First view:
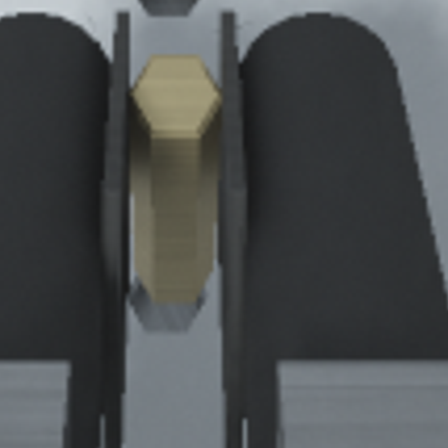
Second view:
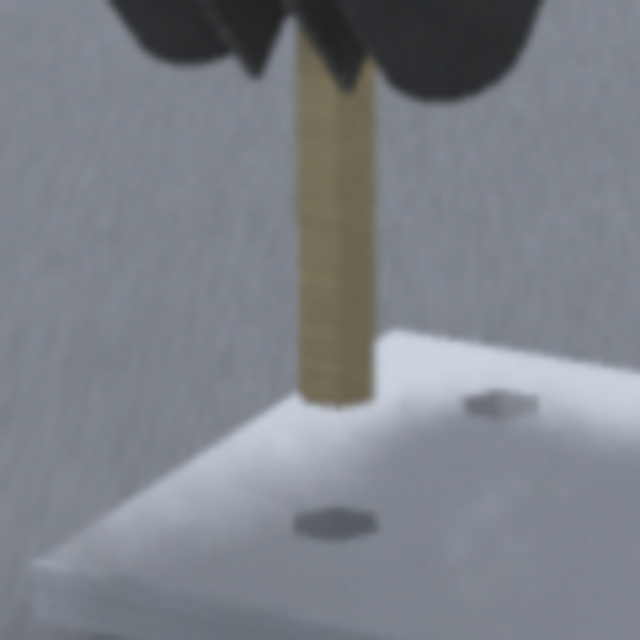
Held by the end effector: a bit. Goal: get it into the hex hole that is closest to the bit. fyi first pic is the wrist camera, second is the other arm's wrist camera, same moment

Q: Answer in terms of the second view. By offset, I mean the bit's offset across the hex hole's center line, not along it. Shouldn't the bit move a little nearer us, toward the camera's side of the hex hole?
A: No
